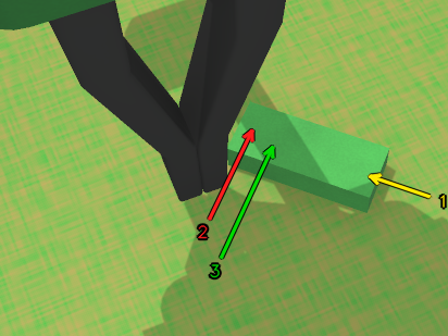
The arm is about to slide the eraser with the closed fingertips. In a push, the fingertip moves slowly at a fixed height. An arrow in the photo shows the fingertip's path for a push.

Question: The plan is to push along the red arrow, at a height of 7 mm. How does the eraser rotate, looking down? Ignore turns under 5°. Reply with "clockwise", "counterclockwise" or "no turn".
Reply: clockwise
